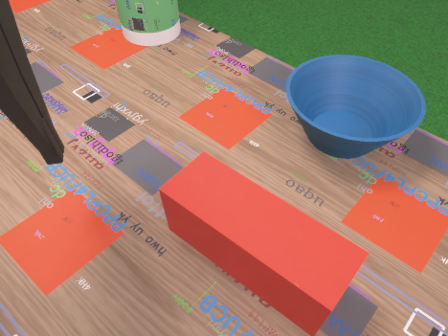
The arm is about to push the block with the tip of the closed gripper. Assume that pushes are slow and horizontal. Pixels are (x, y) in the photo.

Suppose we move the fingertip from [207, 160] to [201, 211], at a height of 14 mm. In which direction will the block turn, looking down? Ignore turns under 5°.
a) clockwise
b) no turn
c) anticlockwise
c
